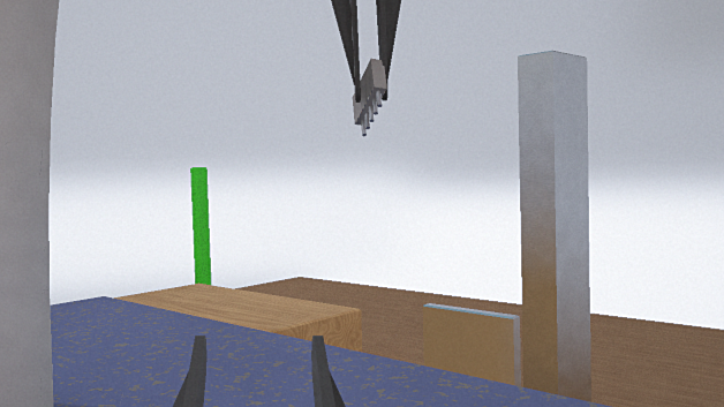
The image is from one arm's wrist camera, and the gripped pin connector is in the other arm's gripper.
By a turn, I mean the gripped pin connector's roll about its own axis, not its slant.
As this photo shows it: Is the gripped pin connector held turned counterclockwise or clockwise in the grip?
clockwise
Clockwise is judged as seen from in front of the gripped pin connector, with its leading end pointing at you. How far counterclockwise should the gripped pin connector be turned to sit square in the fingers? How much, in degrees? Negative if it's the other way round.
+17.5
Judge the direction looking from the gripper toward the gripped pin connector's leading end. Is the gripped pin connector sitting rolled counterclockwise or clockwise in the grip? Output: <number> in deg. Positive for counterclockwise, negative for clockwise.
+17.5
